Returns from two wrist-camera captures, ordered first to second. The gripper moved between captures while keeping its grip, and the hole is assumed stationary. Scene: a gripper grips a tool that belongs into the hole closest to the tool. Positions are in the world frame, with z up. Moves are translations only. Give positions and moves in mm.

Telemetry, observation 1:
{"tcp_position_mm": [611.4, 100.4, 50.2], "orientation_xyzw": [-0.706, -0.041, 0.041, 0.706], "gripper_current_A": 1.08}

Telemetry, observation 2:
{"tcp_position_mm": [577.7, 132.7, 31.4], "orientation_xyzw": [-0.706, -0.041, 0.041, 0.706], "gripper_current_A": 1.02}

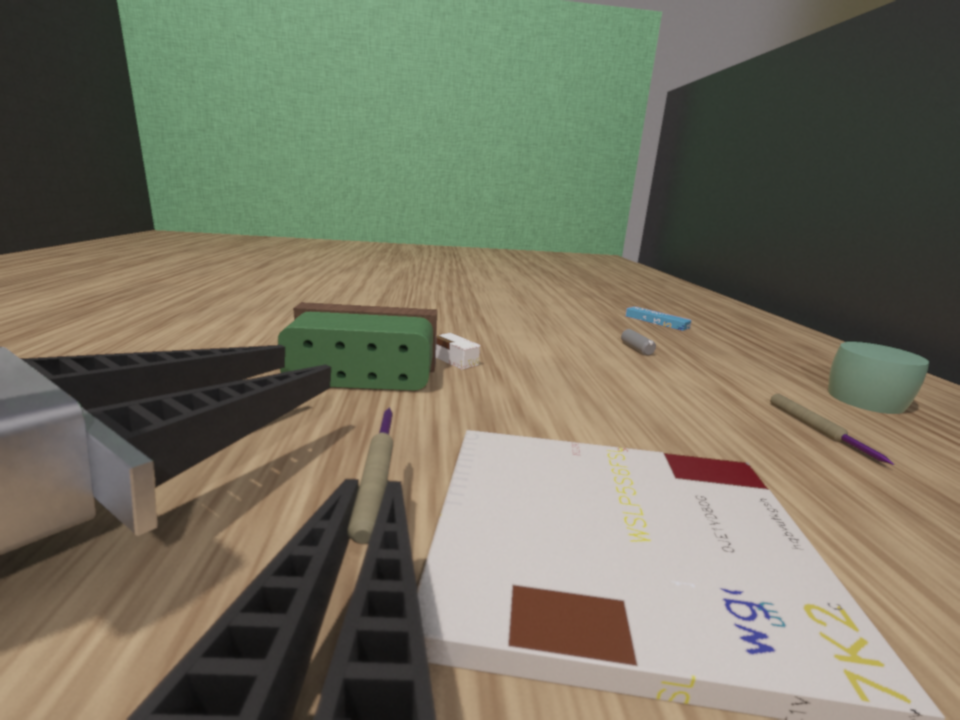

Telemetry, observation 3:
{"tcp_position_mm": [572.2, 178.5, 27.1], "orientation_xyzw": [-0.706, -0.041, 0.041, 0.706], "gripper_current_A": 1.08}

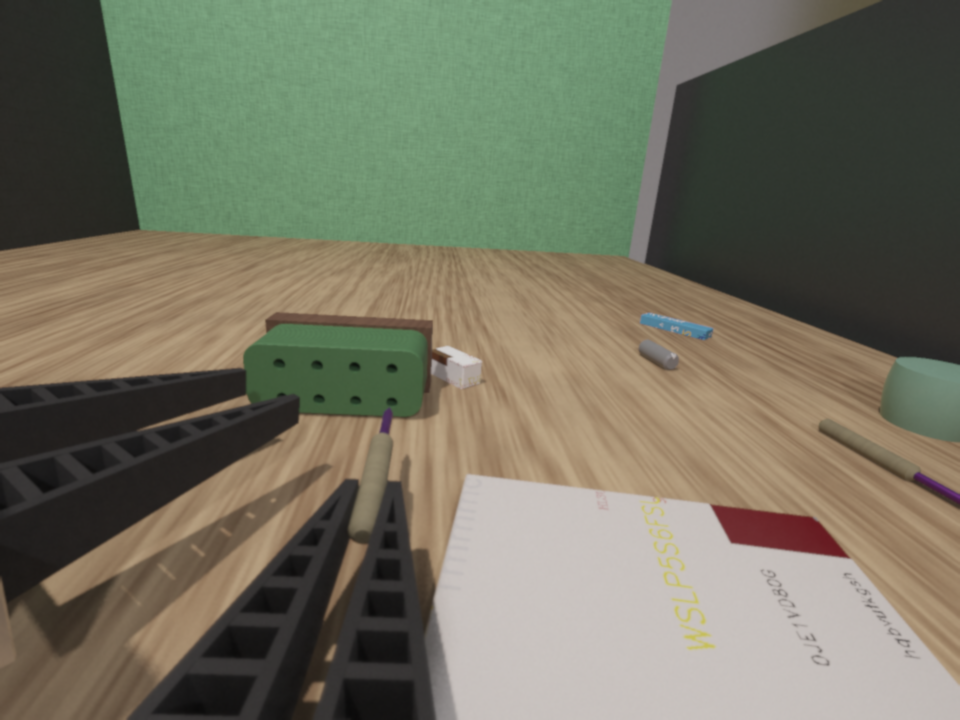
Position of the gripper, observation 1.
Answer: [611.4, 100.4, 50.2]
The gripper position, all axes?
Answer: [572.2, 178.5, 27.1]
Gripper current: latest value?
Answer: 1.08 A
